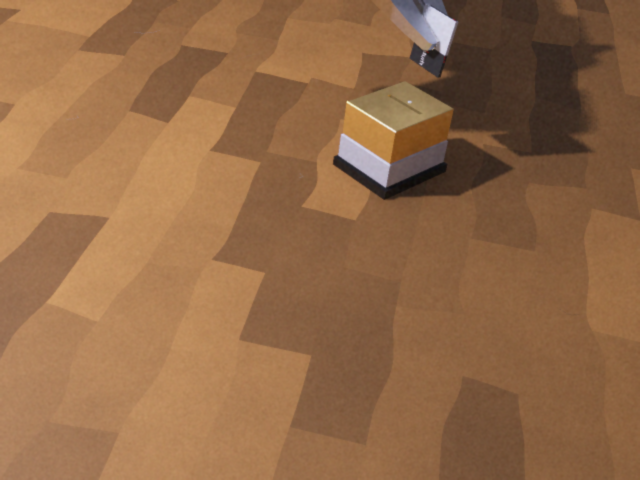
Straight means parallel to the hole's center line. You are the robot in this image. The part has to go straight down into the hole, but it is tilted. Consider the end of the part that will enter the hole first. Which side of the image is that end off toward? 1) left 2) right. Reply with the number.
1
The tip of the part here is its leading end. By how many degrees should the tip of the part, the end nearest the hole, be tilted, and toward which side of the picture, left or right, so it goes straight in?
6° to the right
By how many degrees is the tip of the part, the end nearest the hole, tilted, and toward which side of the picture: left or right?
6° to the left
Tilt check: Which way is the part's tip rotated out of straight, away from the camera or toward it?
The tip is rotated 4° toward the camera.
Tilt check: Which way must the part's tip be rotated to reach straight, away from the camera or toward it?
The tip must be rotated 4° away from the camera.
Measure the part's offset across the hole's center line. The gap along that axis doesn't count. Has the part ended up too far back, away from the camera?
Yes
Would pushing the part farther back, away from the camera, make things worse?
Yes
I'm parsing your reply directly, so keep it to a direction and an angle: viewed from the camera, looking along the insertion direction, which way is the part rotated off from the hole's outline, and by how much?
clockwise 5°
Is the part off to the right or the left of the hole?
It's off to the right.
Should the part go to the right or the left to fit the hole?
It should go to the left.
